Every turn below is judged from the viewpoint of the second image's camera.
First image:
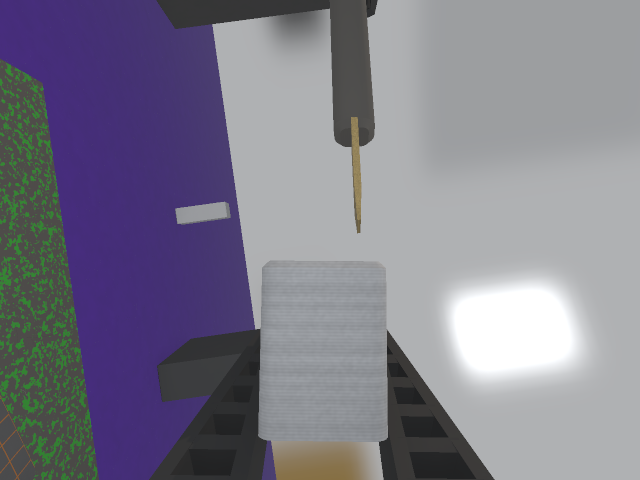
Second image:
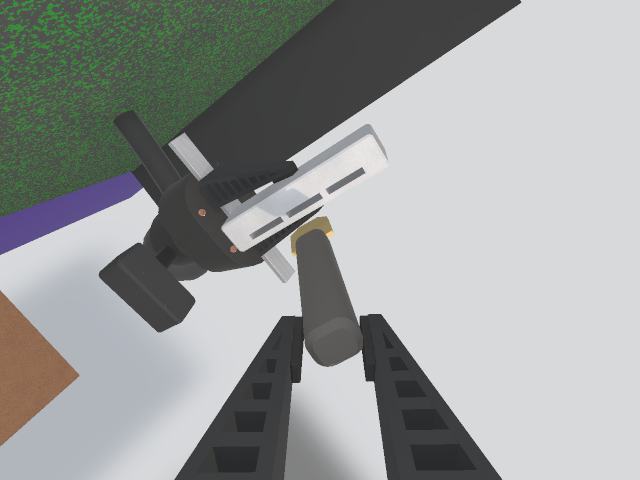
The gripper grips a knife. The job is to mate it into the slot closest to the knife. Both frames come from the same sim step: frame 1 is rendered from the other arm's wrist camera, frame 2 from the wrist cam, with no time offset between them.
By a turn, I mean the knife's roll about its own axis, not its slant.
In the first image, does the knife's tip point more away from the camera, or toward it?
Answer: Toward

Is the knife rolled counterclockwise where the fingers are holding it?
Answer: Yes
